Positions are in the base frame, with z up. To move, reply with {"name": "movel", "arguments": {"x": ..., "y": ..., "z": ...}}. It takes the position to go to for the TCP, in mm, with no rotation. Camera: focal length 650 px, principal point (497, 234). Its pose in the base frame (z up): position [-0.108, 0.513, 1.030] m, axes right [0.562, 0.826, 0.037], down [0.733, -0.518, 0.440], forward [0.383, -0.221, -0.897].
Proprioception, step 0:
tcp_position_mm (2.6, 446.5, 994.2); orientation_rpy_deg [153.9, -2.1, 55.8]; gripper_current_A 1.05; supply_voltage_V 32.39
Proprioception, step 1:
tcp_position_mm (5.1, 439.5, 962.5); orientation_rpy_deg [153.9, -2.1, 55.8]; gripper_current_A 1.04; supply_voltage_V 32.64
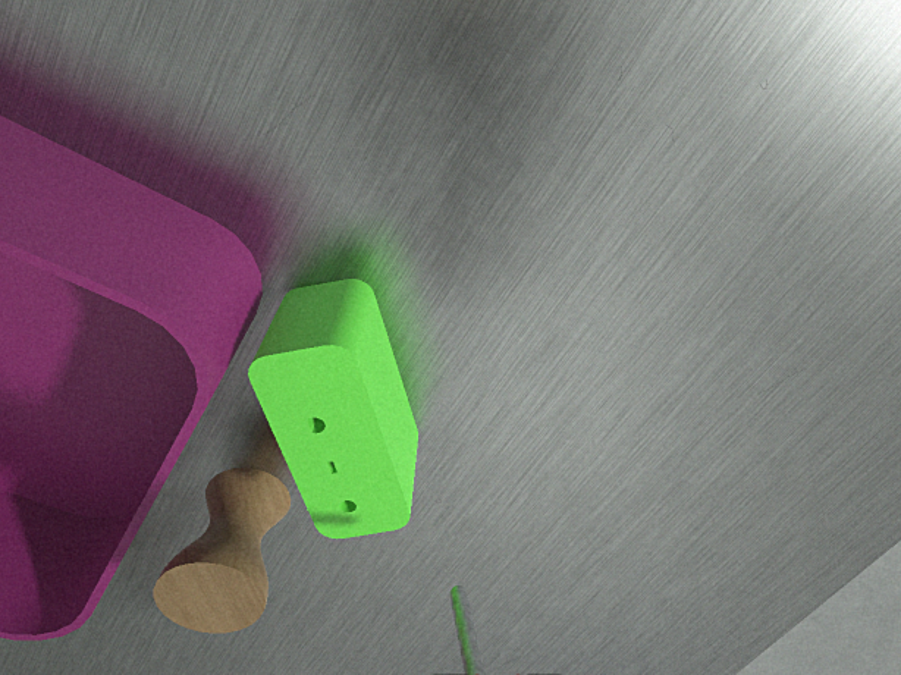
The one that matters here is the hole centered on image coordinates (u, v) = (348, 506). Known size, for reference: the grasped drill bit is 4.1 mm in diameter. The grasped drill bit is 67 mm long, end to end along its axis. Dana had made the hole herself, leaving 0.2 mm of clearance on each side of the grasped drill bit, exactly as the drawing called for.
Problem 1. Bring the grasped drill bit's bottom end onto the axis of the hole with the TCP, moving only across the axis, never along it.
{"name": "movel", "arguments": {"x": -12.1, "y": 415.1, "z": 962.5}}
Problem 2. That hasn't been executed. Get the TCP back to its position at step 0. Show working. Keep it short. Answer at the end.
Now at (5.1, 439.5, 962.5)
Move by (-2.5, 7.0, 31.7)
x: 5.1 - 2.5 = 2.6
y: 439.5 + 7.0 = 446.5
z: 962.5 + 31.7 = 994.2
Final answer: {"name": "movel", "arguments": {"x": 2.6, "y": 446.5, "z": 994.2}}
